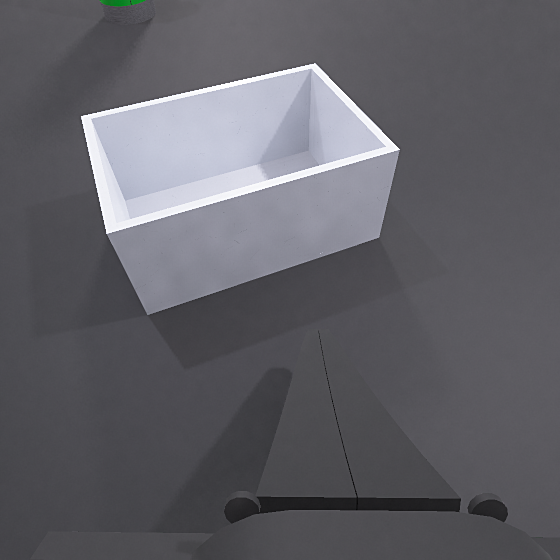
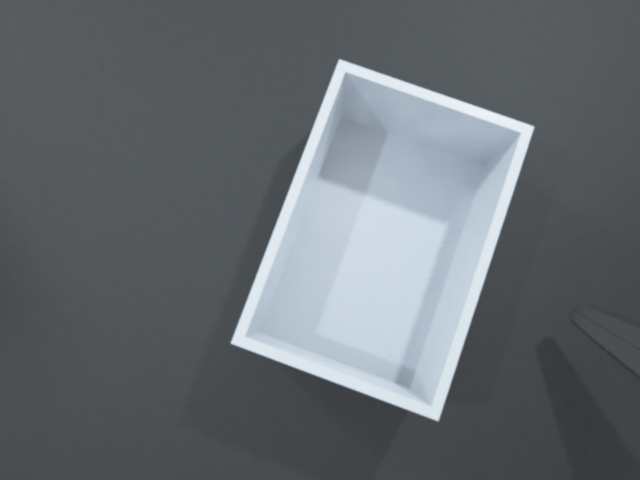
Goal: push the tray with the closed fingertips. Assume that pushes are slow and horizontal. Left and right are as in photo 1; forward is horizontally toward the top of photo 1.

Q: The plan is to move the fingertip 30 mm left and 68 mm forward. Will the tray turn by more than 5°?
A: No.

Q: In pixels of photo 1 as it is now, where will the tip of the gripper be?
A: (248, 209)

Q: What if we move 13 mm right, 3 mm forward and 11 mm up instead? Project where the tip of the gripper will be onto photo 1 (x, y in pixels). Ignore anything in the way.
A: (356, 308)

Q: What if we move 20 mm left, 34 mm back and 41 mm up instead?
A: (255, 365)

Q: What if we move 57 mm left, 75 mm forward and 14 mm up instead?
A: (187, 178)
